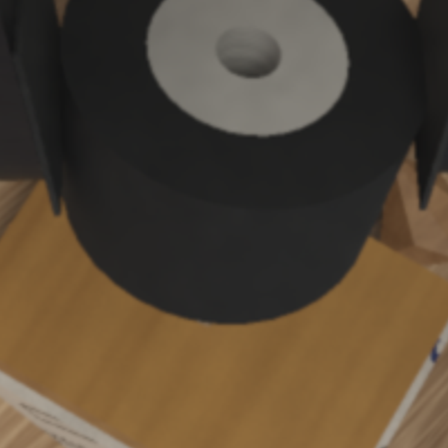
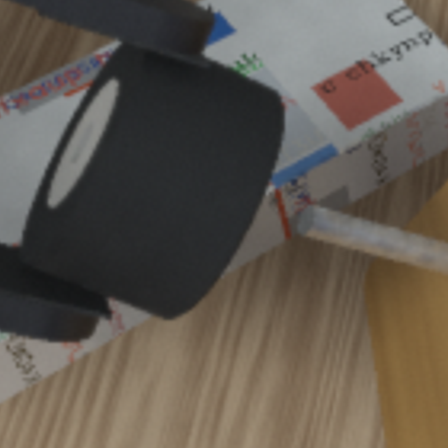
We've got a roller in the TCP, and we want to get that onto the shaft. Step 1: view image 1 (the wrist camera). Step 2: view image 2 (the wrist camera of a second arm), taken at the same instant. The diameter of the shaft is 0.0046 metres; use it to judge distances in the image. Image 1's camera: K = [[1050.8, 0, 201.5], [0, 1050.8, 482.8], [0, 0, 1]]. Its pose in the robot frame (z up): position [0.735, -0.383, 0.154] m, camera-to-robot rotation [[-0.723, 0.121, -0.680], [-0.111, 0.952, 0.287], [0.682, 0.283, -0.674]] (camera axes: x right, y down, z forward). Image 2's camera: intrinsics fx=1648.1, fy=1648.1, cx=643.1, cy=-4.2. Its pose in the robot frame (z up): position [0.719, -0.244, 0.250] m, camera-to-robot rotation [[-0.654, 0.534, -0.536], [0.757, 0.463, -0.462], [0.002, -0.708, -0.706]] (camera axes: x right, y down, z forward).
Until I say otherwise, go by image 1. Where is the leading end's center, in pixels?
(218, 190)

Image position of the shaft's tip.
(215, 219)

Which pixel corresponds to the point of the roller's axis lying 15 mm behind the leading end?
(238, 97)

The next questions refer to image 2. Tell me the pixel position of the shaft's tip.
(306, 219)

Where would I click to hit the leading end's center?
(224, 204)

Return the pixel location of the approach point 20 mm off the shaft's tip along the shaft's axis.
(180, 185)

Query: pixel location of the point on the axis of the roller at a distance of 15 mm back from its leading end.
(124, 160)

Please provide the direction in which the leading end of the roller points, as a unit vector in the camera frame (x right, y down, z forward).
[0.79, 0.45, 0.42]

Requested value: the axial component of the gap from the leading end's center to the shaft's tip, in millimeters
14.3

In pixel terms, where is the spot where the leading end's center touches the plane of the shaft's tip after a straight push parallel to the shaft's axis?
(313, 228)

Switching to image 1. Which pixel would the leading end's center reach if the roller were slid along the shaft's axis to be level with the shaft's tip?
(213, 242)

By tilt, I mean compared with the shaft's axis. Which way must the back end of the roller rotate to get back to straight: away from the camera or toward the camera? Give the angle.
Toward the camera, 11°

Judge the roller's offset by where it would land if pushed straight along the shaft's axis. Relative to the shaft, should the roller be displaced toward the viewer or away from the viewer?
Away from the viewer

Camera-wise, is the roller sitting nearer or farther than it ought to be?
nearer

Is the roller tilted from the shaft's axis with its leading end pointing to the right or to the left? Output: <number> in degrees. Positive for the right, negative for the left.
-5

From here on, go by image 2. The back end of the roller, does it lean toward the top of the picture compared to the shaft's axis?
yes

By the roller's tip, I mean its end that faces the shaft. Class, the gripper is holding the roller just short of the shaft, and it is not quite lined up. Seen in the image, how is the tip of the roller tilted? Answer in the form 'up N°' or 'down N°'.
down 8°
